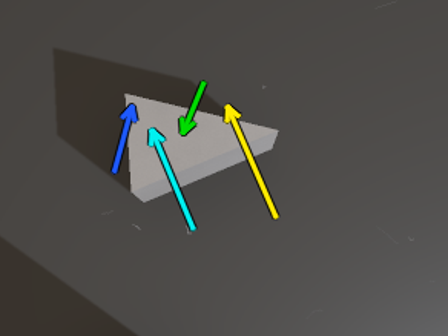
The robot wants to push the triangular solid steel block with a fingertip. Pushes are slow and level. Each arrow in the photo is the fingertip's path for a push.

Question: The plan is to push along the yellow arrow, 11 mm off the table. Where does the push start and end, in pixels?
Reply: From [275, 216] to [227, 107]

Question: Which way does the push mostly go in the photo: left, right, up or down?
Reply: up

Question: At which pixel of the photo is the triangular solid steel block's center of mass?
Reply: [181, 147]

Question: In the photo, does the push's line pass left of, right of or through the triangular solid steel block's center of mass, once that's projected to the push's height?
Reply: Right of it

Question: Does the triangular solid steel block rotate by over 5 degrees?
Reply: Yes
